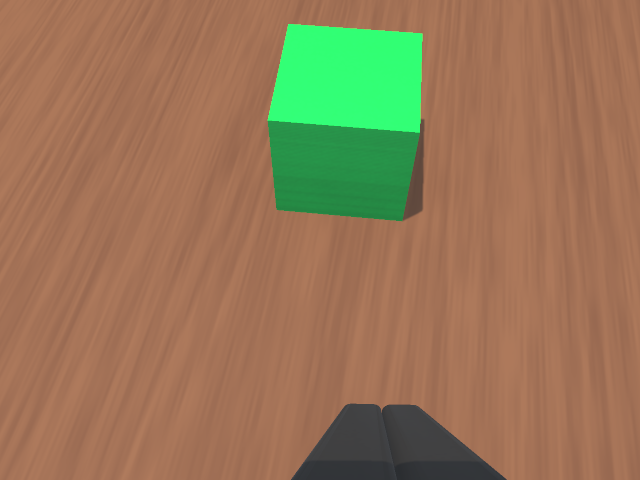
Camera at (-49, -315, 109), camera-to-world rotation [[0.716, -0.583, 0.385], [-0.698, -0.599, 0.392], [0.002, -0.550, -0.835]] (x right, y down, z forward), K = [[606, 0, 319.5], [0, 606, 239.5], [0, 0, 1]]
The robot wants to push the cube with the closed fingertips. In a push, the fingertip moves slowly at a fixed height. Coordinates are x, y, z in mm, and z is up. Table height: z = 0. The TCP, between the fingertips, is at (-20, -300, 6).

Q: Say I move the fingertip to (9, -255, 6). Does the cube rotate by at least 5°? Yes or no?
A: Yes
